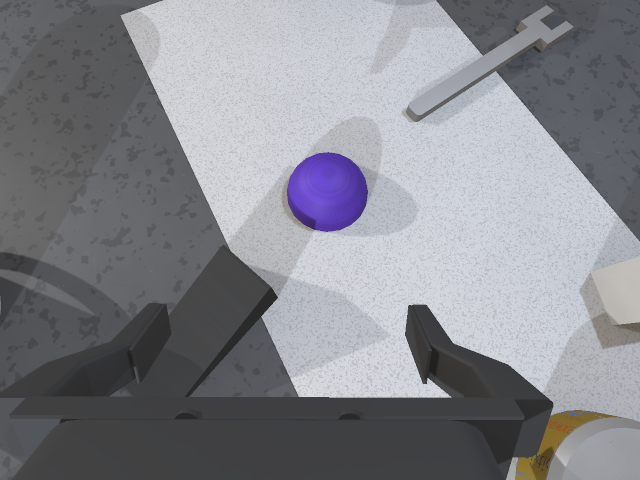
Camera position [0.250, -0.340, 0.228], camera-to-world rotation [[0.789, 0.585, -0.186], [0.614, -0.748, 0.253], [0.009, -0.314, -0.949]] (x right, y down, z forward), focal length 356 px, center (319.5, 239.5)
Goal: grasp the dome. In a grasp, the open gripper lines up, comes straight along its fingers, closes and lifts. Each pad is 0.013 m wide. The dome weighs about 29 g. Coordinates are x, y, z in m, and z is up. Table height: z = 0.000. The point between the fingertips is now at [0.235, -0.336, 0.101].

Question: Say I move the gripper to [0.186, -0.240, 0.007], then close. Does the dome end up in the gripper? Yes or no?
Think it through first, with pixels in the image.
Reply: Open fingertips: [272, 177] and [392, 178]
Their height above the table: 0.007 m
Way in: clear.
The fingers overlap it by 0.028 m from their tips.
Width at the pads: 0.055 m
Once gripped, the pads press on it about 10° from head-on.
Weight: about 29 g
Center of mass: [327, 186]
The pads can hold that.
Answer: Yes
